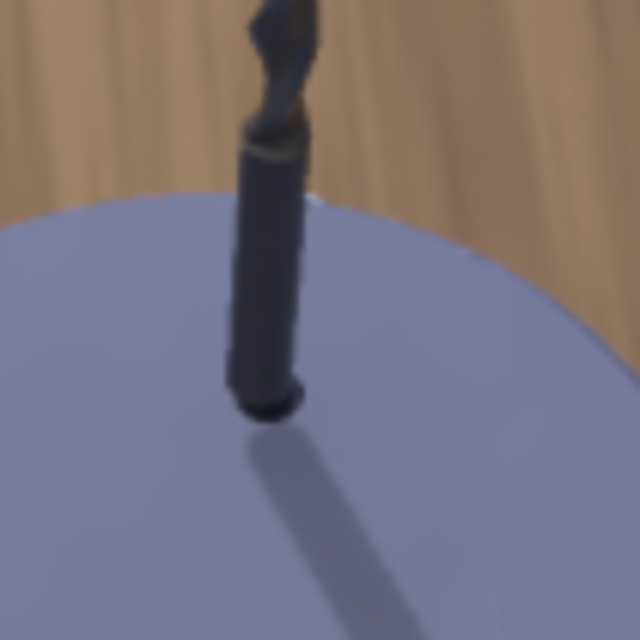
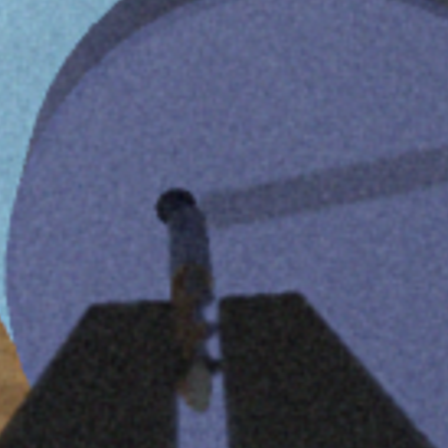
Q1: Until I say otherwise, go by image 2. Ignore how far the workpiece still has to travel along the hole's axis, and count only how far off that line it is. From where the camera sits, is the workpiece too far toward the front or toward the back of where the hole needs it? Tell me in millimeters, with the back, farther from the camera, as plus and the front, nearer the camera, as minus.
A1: +1 mm

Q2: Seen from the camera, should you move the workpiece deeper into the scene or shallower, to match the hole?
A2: Shallower

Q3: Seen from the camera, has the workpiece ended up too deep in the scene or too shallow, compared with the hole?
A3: Too deep

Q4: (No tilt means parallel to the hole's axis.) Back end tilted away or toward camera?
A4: toward

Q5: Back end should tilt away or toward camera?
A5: away

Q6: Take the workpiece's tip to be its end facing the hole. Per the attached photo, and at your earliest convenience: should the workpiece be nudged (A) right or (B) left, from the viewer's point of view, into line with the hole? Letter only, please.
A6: B

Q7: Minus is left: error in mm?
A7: 1 mm
